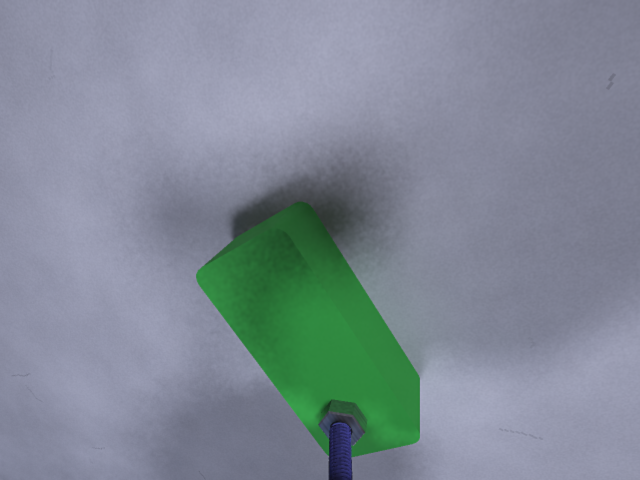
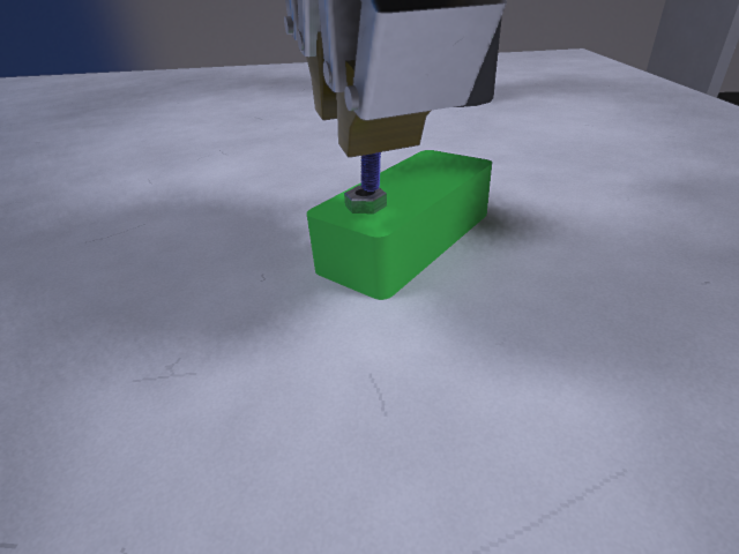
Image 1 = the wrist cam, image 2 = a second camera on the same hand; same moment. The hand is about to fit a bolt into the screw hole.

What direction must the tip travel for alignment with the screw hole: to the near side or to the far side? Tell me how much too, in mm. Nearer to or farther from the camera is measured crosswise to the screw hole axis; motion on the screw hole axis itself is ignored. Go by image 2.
1 mm to the near side
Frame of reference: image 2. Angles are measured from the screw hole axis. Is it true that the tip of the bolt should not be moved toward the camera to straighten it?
No
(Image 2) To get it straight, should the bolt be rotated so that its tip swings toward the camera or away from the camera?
Toward the camera
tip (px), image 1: [339, 429]
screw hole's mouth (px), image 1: [341, 429]
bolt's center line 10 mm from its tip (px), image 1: [340, 464]
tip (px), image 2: [370, 186]
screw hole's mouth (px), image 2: [365, 192]
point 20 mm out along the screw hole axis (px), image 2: [360, 127]
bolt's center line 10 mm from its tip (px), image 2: [370, 157]
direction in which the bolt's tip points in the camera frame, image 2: [-0.02, 0.71, 0.70]
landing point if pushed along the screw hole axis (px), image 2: [370, 191]
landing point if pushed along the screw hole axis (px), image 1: [341, 424]
